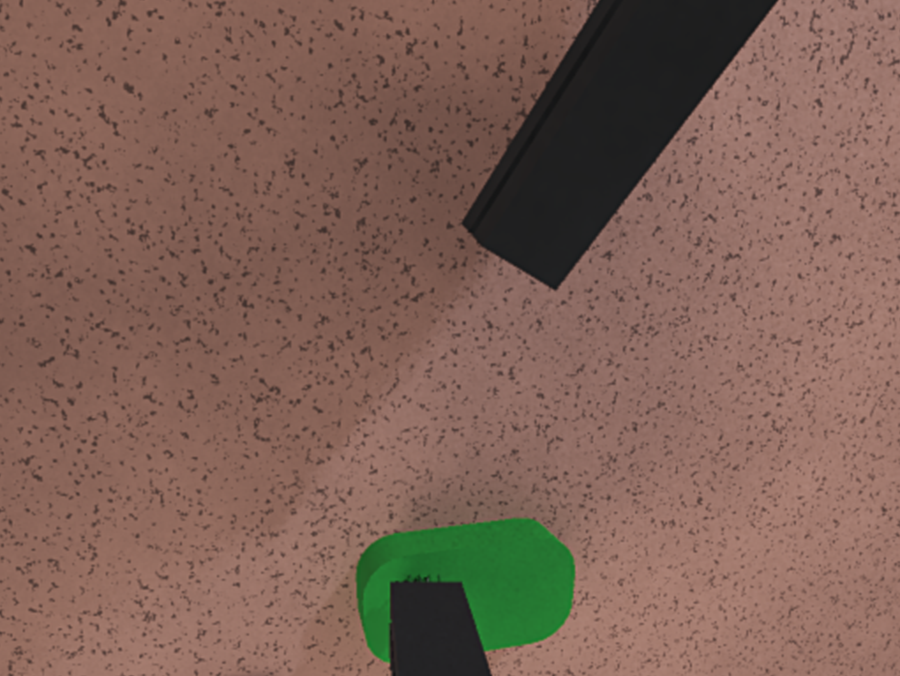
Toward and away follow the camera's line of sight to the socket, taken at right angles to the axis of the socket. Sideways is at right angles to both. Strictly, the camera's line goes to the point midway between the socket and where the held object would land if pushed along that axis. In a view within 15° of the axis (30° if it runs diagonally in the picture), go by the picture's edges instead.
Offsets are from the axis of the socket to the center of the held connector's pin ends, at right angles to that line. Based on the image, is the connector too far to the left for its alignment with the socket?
No

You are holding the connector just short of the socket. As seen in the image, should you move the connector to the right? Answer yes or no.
No

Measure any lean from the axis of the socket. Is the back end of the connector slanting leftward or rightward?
It slants leftward.

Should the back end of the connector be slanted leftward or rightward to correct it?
It should be slanted rightward.
